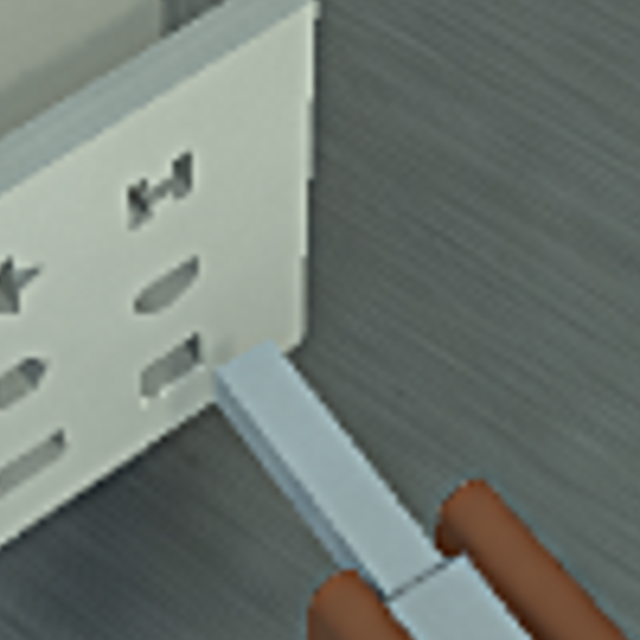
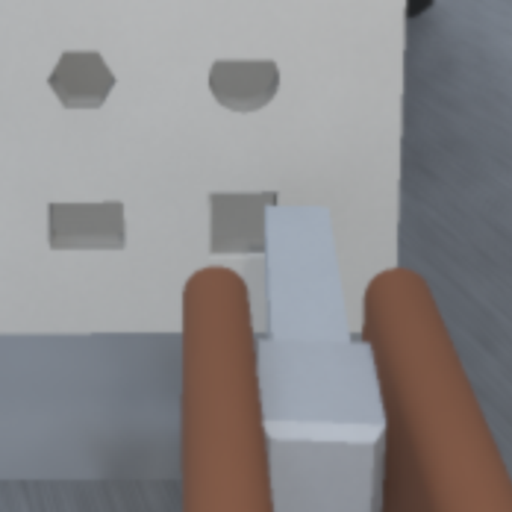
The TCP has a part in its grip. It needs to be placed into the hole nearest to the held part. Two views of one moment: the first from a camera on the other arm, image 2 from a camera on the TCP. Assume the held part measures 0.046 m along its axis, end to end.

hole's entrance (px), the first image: (172, 369)
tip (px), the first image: (242, 369)
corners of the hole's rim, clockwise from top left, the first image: (142, 371), (200, 333), (201, 366), (144, 404)
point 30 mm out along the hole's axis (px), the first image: (342, 572)
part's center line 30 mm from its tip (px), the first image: (406, 582)
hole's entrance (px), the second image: (243, 225)
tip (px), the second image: (296, 234)
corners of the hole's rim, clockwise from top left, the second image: (211, 195), (276, 194), (276, 254), (211, 255)
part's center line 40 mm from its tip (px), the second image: (316, 441)
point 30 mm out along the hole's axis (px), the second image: (259, 357)
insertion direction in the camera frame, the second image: [0.02, -0.24, 0.97]
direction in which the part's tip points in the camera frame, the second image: [0.07, -0.24, 0.97]
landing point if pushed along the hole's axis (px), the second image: (292, 216)
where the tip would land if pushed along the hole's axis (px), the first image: (214, 336)
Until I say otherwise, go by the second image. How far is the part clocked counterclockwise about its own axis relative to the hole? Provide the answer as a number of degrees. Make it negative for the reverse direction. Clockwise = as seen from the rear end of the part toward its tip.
-1
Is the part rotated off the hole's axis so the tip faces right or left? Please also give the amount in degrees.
right, 3 deg
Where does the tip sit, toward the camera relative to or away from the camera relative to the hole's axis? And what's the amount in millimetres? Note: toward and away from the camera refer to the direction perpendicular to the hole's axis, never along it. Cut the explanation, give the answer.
toward, 0.2 mm
